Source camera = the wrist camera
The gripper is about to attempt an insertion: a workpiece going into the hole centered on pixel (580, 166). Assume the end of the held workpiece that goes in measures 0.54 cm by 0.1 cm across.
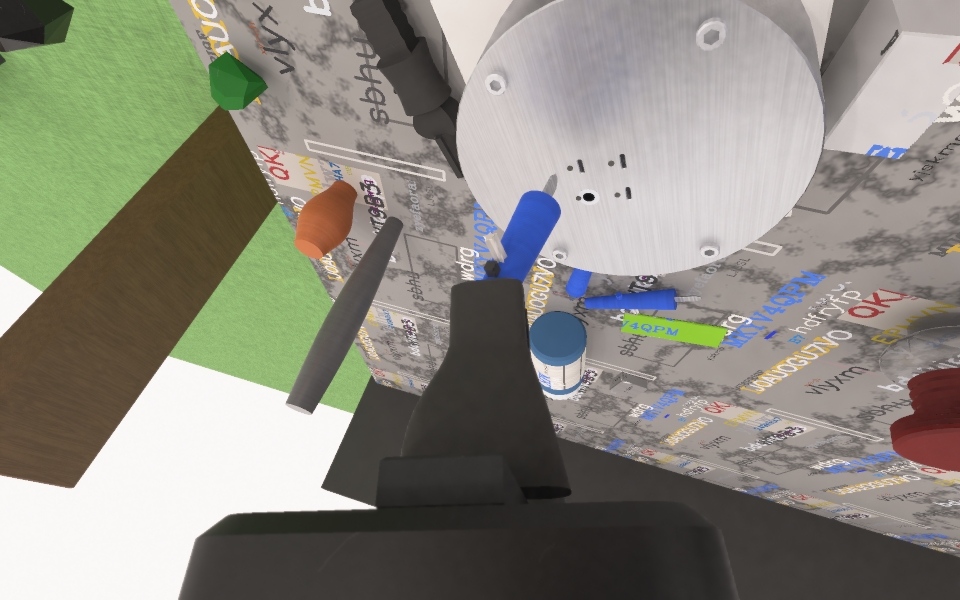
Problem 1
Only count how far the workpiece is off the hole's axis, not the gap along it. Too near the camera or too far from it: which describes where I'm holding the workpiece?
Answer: Too near the camera.
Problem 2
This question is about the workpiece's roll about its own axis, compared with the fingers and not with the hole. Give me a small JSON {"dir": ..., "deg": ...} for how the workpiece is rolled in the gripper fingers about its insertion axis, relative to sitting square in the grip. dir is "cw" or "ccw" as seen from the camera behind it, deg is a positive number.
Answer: {"dir": "ccw", "deg": 15}
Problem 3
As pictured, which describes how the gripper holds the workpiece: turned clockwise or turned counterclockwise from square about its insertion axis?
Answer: It's held turned counterclockwise from square.
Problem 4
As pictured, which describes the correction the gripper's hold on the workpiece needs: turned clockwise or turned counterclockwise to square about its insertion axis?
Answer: It needs to be turned clockwise.
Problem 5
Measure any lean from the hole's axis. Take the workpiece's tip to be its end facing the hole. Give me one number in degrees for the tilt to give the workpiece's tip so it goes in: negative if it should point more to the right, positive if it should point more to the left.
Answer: +8°
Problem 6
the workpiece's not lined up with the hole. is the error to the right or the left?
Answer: to the left
